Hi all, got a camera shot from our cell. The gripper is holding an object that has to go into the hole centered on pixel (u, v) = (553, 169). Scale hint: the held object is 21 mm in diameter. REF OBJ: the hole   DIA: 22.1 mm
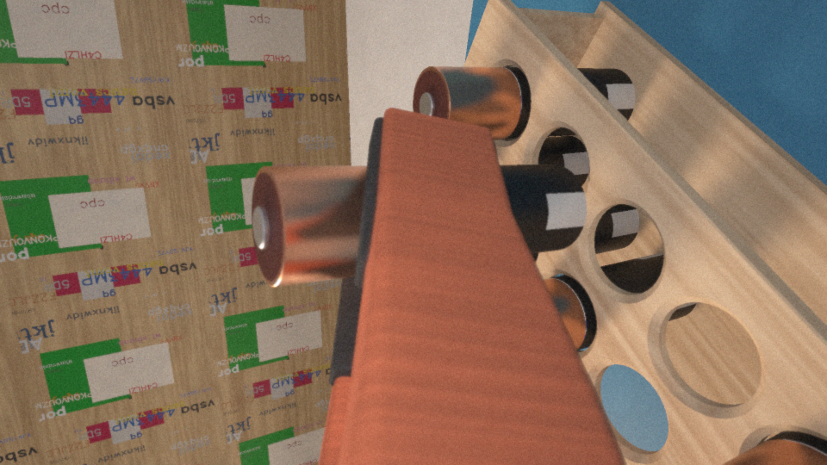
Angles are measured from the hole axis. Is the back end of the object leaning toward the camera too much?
Yes

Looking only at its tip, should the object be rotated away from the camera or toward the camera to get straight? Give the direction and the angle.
Toward the camera, 4°

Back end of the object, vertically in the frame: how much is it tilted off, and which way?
4°, up

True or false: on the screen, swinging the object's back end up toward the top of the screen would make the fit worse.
True

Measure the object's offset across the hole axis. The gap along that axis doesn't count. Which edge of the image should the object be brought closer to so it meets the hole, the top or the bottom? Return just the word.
top

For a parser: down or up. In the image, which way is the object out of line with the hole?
down

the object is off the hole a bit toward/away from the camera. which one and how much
toward, 9.1 mm

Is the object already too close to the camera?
Yes

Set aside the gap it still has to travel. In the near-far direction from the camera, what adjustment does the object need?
Move it farther from the camera.
